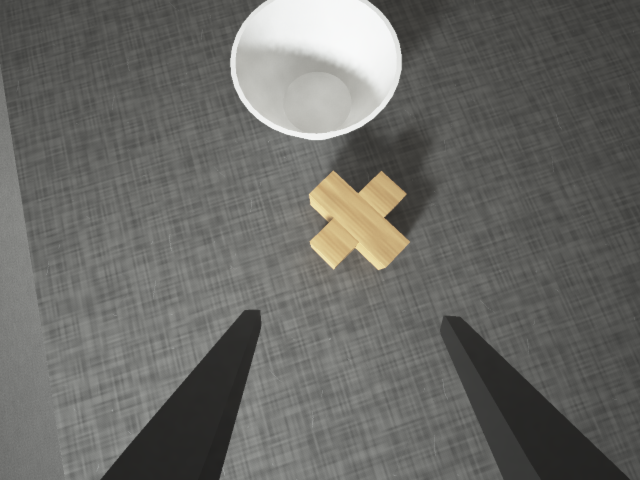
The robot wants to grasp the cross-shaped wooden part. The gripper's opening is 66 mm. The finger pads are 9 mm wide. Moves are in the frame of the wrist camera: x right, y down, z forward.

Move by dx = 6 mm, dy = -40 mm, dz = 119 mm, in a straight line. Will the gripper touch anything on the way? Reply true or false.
true

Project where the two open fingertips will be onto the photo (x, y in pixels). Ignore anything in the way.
(300, 224) and (386, 227)

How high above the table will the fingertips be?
18 mm
